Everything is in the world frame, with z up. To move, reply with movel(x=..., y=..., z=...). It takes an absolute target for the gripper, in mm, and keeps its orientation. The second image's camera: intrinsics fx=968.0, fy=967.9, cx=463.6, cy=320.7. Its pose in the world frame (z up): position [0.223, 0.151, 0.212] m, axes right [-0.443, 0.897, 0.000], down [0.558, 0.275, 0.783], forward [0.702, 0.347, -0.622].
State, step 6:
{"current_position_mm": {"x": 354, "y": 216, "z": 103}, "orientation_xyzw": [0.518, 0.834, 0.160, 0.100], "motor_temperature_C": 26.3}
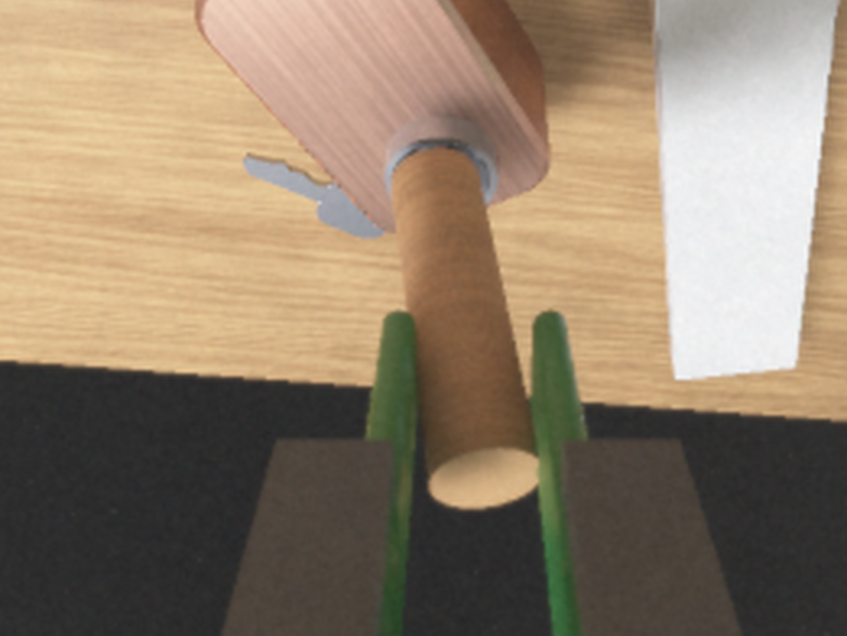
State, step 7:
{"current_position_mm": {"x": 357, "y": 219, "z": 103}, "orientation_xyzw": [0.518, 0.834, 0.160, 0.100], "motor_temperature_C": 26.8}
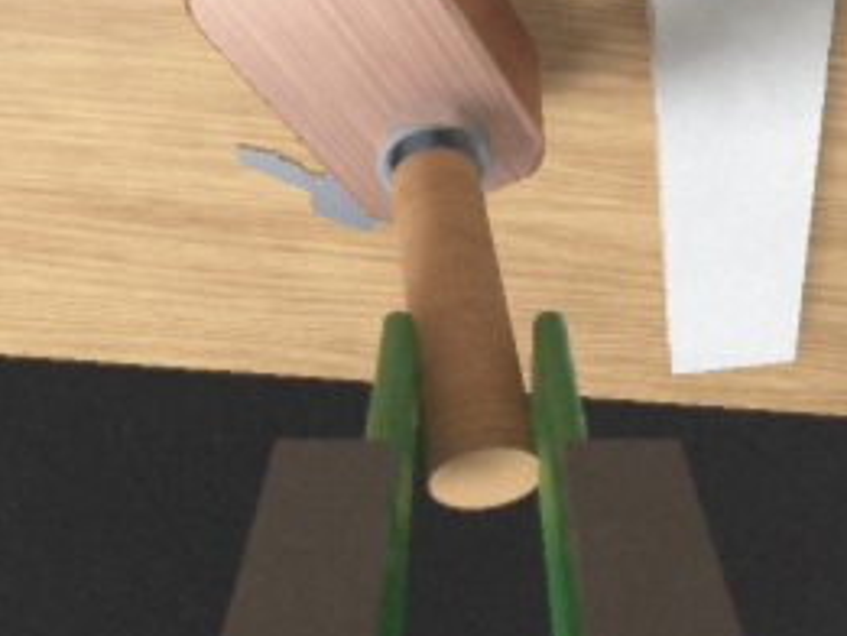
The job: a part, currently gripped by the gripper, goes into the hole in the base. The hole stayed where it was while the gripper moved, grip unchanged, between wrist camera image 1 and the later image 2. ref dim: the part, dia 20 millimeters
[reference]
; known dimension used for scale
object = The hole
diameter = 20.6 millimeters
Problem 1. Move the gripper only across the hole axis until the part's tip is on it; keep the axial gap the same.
movel(x=360, y=220, z=103)
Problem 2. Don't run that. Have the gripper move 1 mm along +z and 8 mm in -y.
movel(x=357, y=211, z=104)
